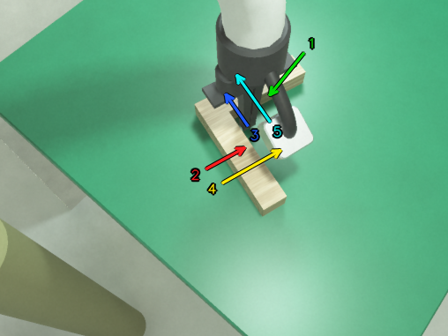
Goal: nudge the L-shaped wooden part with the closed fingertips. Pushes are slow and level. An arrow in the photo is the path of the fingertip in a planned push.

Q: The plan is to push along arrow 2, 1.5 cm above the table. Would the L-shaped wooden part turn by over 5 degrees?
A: Yes.
